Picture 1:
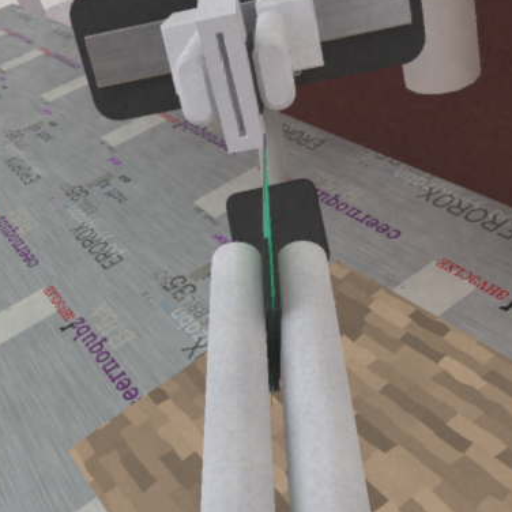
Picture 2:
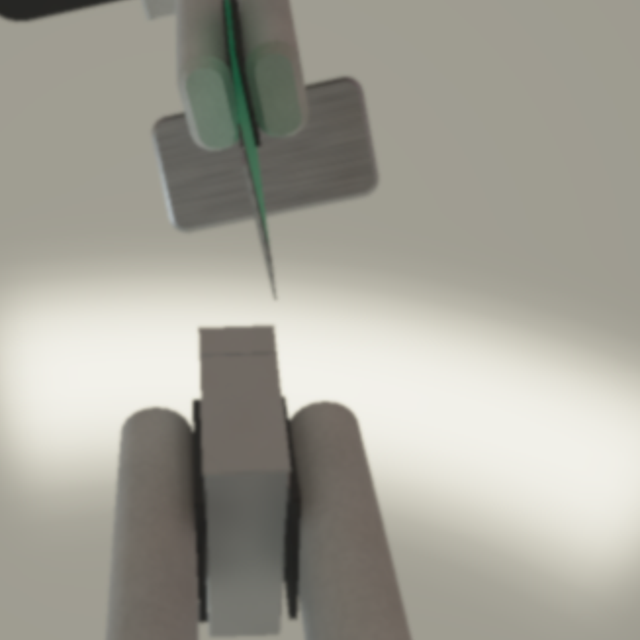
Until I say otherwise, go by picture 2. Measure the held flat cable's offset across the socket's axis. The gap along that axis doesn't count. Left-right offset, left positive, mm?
-6 mm
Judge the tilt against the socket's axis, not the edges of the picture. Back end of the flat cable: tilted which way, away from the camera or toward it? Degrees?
Toward the camera, 2.2°
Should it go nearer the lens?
No
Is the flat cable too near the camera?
Yes
